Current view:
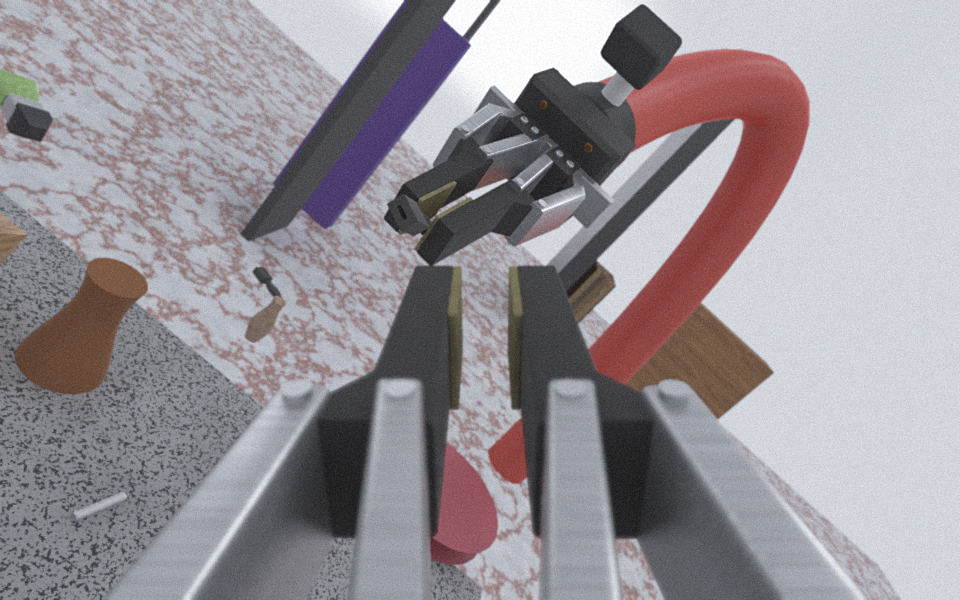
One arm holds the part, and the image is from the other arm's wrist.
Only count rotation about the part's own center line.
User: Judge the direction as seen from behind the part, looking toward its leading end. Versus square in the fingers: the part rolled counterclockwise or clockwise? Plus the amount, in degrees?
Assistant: Counterclockwise, 16.4°
